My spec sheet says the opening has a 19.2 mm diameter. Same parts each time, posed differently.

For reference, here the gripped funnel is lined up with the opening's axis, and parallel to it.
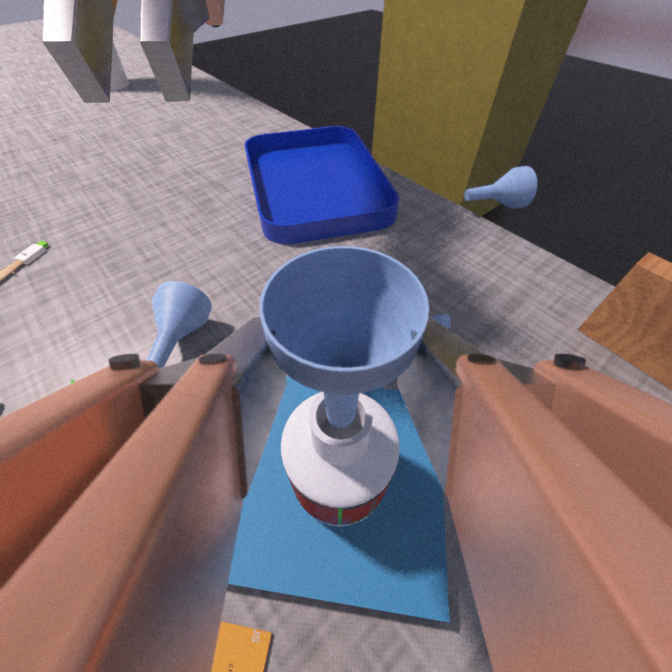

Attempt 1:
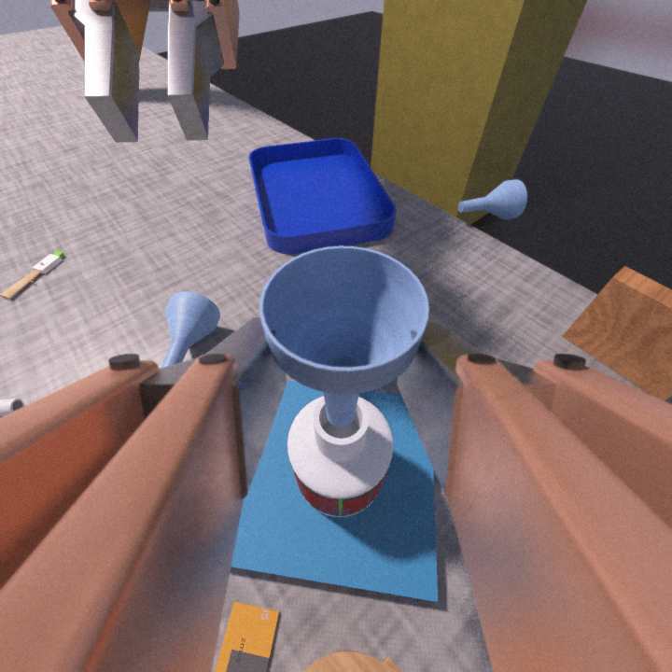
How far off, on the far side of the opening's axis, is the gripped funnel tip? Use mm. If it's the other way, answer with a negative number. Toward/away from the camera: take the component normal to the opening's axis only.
-7.2
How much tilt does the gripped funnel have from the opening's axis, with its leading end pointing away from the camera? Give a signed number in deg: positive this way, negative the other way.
-0.1
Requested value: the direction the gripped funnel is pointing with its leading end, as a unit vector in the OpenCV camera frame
[0.00, 0.61, 0.79]
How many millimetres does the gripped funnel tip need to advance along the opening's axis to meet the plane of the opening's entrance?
18.6 mm

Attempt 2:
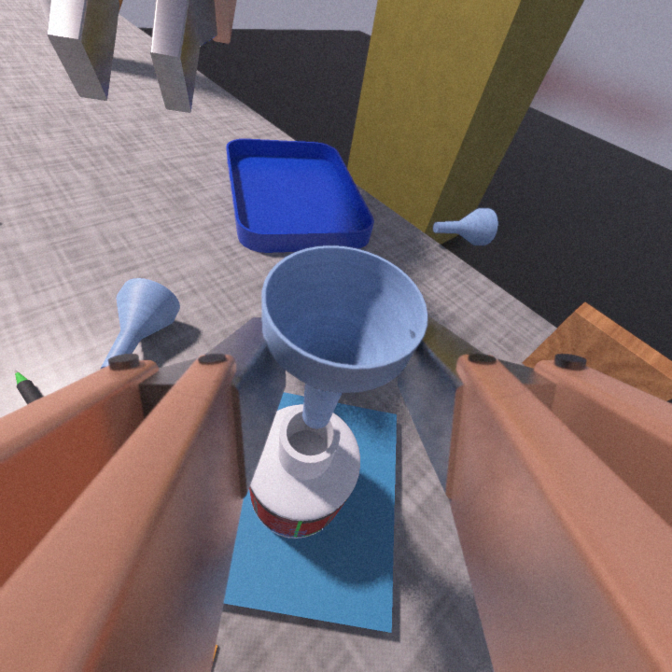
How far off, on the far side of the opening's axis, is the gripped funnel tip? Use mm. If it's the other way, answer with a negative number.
1.9
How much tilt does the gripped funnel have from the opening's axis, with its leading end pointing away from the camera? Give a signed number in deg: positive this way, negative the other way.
0.0
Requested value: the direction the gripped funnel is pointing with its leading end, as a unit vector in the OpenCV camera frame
[-0.16, 0.62, 0.77]
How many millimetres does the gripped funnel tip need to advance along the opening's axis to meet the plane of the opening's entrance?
11.8 mm

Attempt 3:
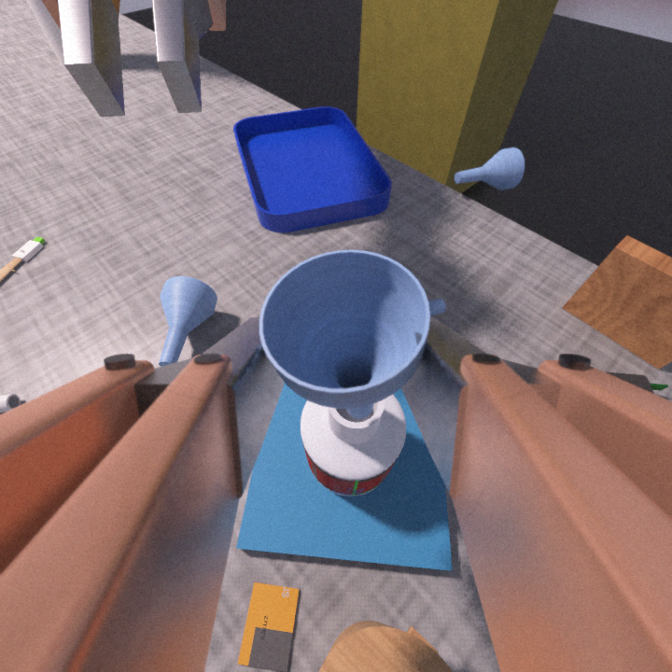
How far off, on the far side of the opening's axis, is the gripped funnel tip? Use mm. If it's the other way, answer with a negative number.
-7.3
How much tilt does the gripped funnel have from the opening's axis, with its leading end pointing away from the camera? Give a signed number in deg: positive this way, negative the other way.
3.7
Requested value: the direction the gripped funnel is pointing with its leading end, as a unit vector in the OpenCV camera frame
[0.12, 0.51, 0.85]
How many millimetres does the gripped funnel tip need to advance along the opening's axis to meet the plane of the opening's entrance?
13.3 mm

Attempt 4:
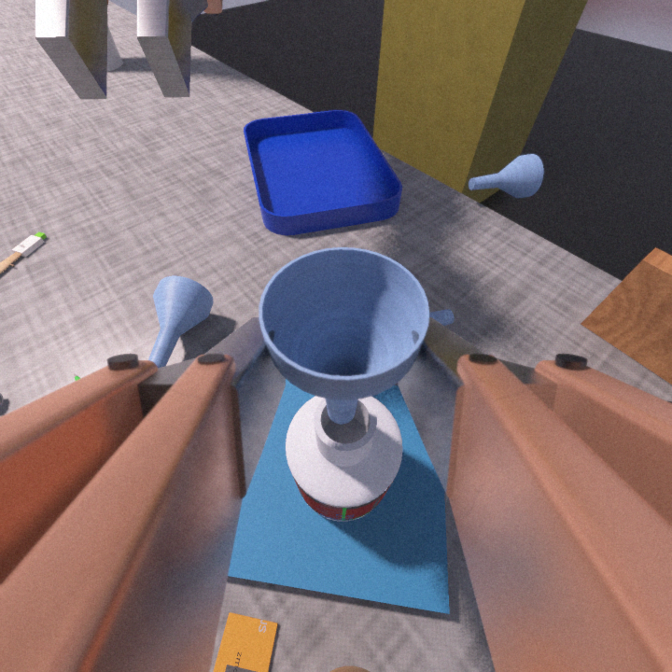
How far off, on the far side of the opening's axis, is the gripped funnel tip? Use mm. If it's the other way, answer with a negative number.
2.3
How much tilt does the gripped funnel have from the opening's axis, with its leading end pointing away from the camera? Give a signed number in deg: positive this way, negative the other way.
0.0
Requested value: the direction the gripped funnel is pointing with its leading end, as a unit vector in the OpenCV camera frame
[0.00, 0.57, 0.82]
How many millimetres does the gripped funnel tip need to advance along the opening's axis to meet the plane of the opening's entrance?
2.4 mm

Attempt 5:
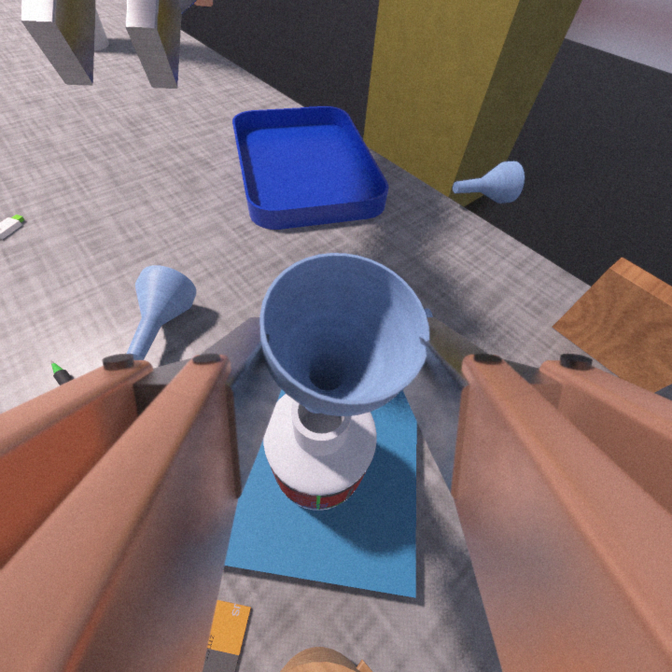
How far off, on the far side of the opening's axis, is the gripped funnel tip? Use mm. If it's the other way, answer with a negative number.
2.0
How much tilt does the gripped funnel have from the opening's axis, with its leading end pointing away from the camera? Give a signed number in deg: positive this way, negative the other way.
6.8
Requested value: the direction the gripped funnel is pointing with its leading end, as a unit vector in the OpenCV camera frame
[-0.16, 0.45, 0.88]
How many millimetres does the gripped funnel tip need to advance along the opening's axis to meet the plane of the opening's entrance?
5.4 mm

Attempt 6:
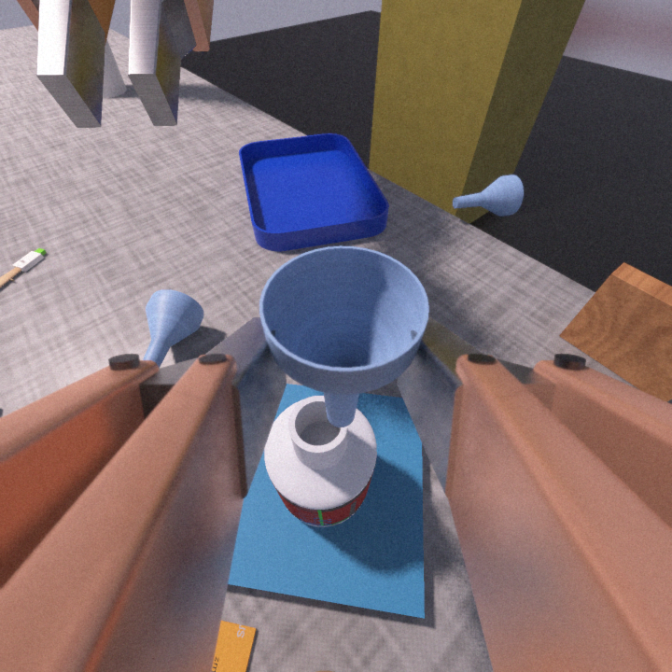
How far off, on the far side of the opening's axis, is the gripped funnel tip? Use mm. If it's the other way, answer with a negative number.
-1.5
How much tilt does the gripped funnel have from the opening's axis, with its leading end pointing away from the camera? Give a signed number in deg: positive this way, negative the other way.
0.0
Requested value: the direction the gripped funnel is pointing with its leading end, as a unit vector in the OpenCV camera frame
[0.00, 0.61, 0.79]
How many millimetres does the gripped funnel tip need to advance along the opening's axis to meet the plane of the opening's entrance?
10.2 mm

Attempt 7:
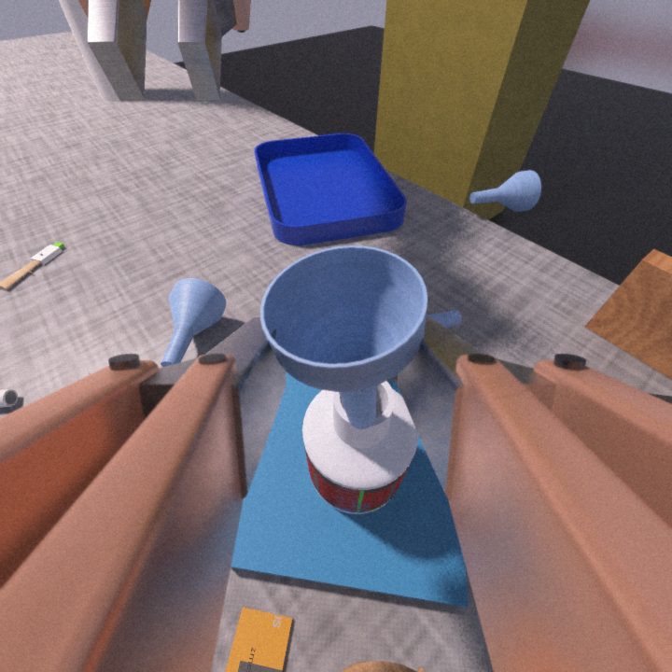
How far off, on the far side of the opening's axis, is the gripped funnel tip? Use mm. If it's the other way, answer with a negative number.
-8.4
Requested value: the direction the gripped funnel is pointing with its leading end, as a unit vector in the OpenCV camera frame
[0.13, 0.62, 0.77]
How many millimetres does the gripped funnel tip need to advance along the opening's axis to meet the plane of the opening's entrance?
0.9 mm
